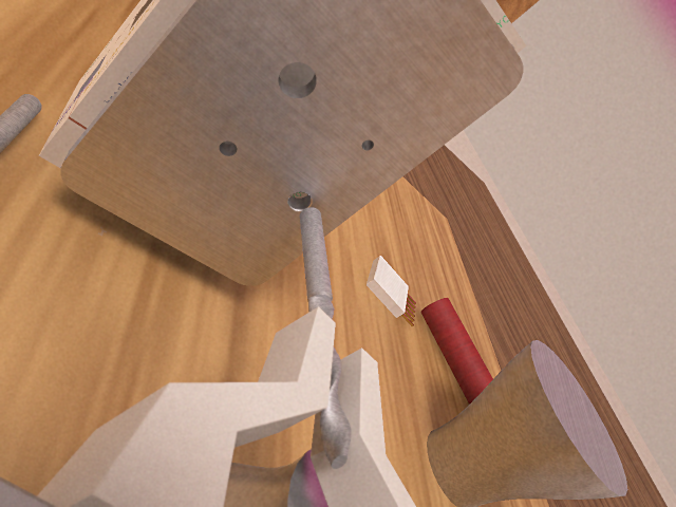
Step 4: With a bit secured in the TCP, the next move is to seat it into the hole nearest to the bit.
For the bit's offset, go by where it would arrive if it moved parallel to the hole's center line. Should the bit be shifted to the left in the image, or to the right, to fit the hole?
It should be shifted to the left.
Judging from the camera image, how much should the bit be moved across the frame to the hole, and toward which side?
2 mm toward the left
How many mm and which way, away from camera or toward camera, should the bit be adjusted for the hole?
2 mm toward the camera.
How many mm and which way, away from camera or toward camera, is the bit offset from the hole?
2 mm away from the camera.
